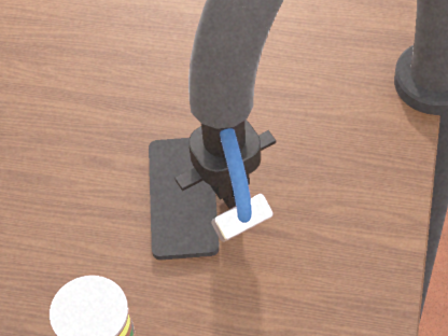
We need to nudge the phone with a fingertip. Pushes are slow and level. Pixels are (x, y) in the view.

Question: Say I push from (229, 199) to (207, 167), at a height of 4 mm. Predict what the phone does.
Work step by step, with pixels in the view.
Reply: In the view, it goes mostly up.
The center of mass is at (182, 196).
The push's line passes right of the center of mass.
Pushing up, right of the center of mass, turns it counterclockwise.
Answer: It slides, and turns counterclockwise by about 10° (seen from above).
